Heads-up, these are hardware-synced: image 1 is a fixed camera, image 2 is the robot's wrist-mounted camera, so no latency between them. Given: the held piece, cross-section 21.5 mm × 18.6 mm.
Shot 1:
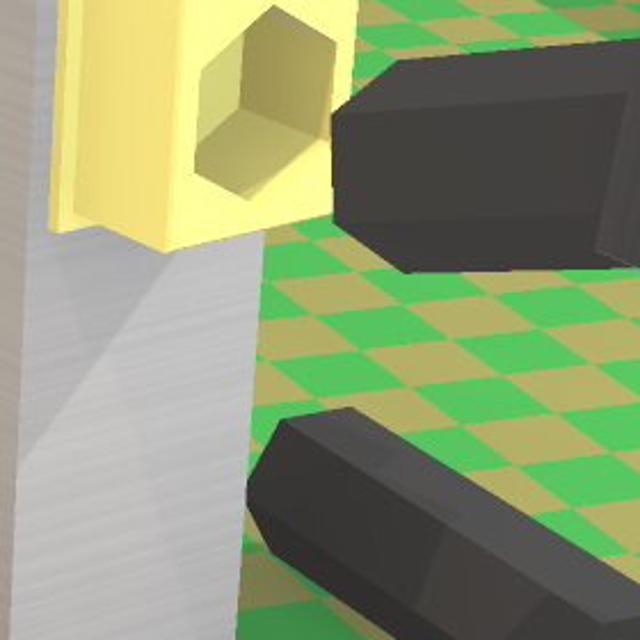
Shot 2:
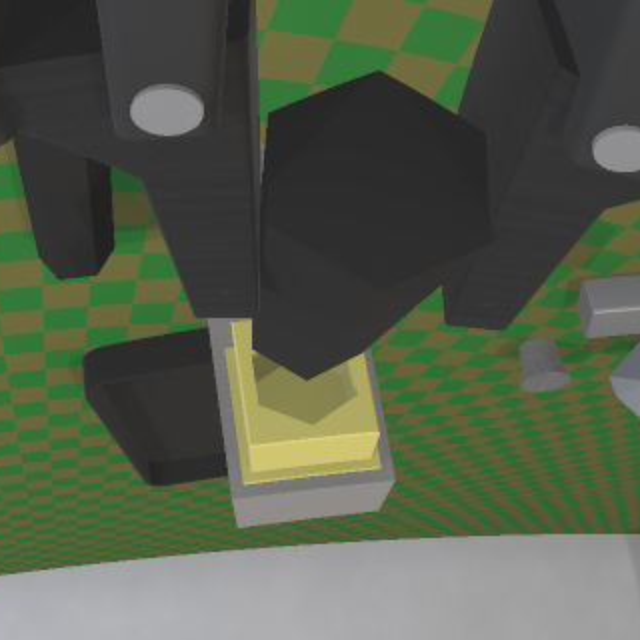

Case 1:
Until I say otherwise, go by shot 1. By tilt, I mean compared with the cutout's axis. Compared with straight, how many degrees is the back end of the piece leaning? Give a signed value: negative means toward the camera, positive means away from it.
-8°

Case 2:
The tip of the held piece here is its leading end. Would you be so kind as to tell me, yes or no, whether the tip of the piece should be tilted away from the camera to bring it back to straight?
No

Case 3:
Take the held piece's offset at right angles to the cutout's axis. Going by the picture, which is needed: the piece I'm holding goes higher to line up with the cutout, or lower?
higher

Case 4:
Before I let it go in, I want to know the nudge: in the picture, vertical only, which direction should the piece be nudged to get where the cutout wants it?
Up

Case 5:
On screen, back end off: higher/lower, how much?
Higher, 16°

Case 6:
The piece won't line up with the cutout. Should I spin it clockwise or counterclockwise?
Spin it 8° counterclockwise.

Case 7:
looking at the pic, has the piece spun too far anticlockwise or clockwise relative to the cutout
clockwise
